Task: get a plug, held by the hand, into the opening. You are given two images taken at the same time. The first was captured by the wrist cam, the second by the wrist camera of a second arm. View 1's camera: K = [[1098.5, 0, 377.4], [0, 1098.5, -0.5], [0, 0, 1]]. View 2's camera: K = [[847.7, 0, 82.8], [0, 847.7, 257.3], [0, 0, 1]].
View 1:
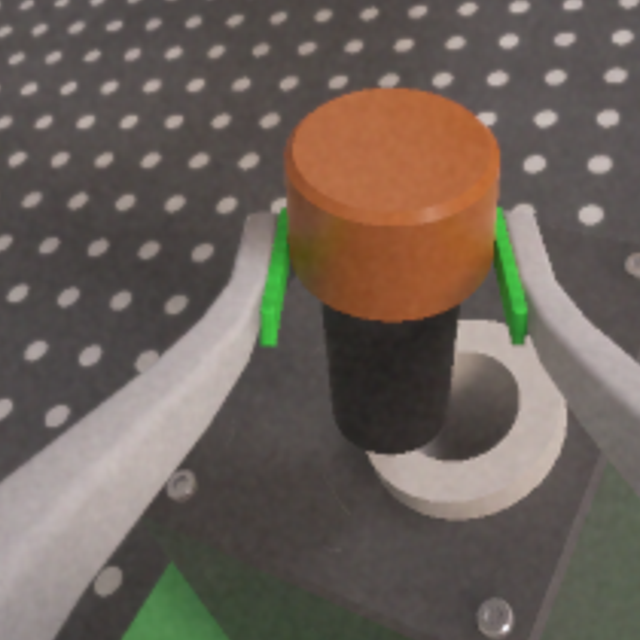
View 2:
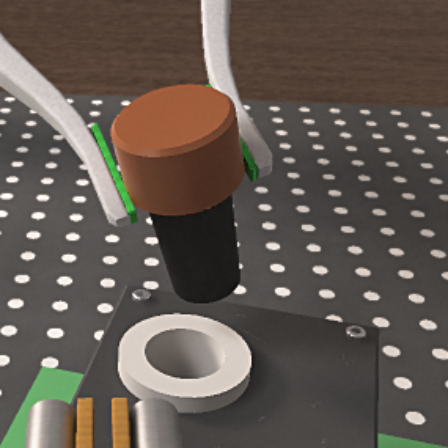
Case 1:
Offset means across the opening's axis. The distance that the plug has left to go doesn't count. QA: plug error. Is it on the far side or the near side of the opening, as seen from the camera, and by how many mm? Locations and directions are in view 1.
Near side, 5 mm

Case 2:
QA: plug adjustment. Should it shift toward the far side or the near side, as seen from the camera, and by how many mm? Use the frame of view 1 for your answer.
Far side, 5 mm

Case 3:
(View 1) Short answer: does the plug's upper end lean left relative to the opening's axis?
No

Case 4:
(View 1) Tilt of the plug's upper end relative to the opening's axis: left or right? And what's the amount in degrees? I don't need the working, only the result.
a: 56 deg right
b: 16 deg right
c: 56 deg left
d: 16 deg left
b
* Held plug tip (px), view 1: [389, 405]
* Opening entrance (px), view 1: [459, 404]
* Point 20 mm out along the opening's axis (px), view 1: [423, 314]
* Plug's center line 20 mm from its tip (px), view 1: [390, 292]
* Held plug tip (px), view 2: [206, 279]
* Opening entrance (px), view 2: [184, 352]
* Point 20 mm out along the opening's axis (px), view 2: [191, 276]
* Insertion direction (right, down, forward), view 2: [0.00, 0.85, 0.53]
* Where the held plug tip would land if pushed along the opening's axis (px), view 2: [201, 327]
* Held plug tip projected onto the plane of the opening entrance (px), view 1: [415, 462]

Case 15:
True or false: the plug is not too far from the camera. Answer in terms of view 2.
False

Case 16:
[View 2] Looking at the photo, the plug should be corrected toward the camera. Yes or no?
Yes

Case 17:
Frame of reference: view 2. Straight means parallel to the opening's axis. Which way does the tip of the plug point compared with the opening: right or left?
Right

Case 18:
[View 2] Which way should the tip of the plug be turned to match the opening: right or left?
Left
